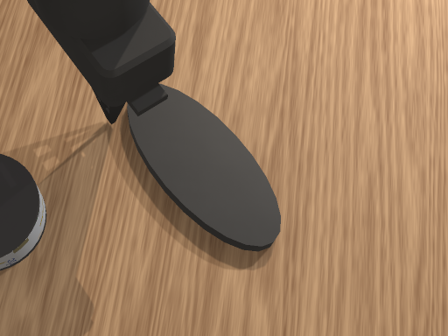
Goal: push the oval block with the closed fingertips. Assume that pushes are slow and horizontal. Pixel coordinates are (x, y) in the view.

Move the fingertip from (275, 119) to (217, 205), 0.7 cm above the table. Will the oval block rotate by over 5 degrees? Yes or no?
Yes
